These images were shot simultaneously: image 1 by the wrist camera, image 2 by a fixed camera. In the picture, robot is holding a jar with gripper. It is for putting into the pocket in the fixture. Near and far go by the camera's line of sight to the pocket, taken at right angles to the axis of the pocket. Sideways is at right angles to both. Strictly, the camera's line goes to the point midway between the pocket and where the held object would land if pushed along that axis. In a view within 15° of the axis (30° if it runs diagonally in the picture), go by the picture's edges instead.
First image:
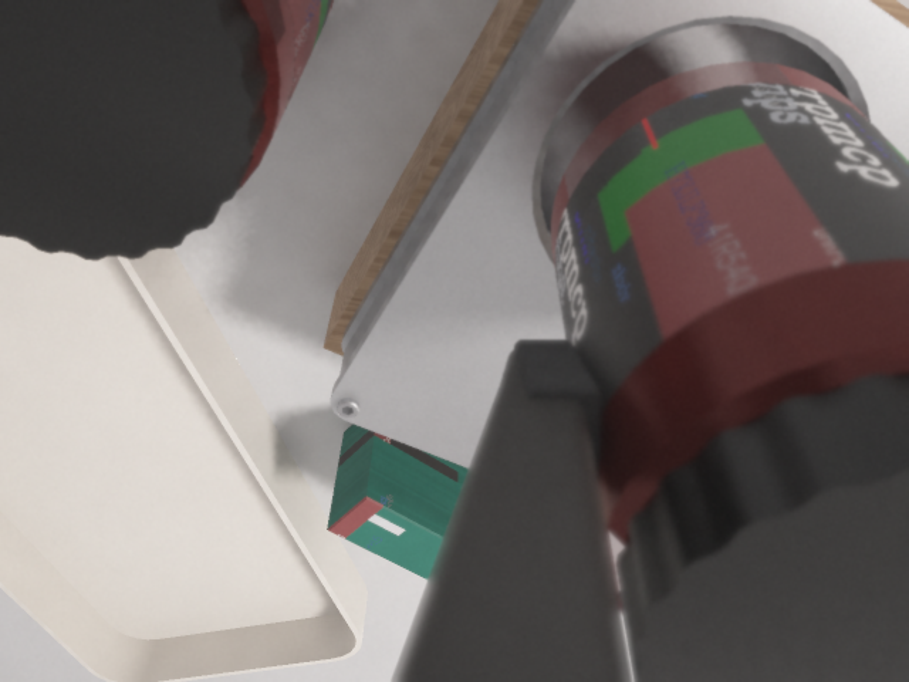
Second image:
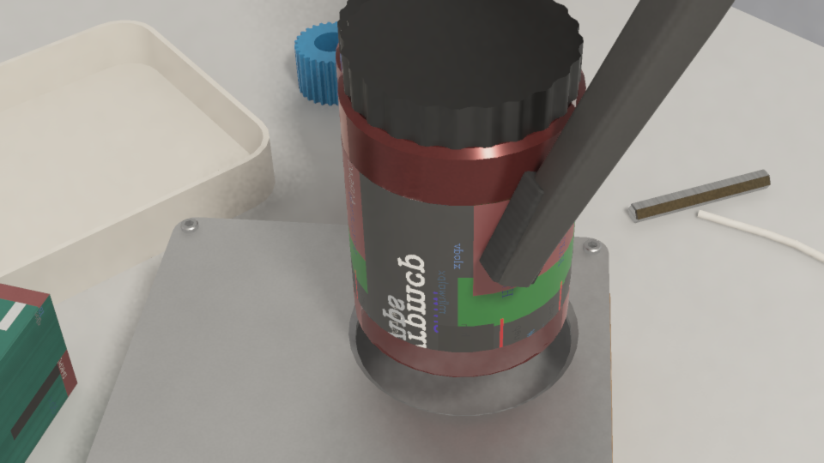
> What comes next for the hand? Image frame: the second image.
It's lined up and straight, so guide it straight in.

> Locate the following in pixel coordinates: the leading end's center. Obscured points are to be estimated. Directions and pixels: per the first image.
(708, 216)

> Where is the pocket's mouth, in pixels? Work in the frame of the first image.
(697, 187)

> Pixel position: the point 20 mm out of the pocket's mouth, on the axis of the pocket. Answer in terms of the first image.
(720, 235)

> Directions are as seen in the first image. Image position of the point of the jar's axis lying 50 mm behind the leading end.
(784, 377)

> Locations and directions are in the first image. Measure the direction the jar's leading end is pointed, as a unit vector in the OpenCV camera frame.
[0.01, -0.63, 0.78]

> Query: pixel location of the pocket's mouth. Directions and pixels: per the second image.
(463, 326)

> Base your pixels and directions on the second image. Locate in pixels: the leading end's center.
(461, 301)

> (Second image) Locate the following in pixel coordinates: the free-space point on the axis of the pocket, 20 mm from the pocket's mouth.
(463, 280)

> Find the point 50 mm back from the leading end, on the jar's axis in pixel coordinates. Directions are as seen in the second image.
(461, 174)

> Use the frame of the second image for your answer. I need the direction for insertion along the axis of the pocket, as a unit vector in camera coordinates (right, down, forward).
[0.03, 0.74, 0.67]

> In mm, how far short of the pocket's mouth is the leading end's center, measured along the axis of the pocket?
11 mm

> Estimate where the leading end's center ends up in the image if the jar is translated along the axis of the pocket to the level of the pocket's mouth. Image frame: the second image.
(461, 327)

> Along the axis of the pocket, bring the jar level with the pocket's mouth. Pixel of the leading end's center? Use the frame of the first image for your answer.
(696, 189)
